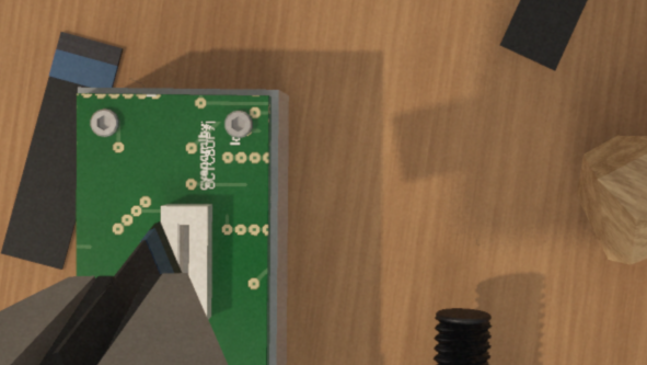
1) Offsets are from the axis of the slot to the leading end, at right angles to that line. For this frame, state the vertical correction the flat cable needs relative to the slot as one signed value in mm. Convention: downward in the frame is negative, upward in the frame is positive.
-3 mm
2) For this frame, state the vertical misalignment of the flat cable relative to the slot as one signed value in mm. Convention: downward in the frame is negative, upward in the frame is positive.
+3 mm
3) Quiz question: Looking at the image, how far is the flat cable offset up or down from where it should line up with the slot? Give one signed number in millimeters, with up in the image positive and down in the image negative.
+3 mm
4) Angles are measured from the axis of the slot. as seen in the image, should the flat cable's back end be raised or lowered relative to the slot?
it should be raised.
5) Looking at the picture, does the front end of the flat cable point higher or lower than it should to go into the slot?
higher
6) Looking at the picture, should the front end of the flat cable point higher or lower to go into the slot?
lower
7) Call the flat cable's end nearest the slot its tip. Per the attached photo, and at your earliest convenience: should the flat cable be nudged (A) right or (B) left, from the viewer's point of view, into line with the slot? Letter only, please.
B
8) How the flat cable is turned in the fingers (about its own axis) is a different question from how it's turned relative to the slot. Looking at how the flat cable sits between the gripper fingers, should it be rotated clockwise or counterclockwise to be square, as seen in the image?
Clockwise
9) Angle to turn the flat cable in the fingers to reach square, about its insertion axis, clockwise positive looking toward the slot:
+18°
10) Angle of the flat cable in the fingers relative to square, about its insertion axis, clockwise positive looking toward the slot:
-18°
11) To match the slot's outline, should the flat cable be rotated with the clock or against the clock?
with
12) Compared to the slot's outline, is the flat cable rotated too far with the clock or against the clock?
against
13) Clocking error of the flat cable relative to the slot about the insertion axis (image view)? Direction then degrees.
CCW 20 deg
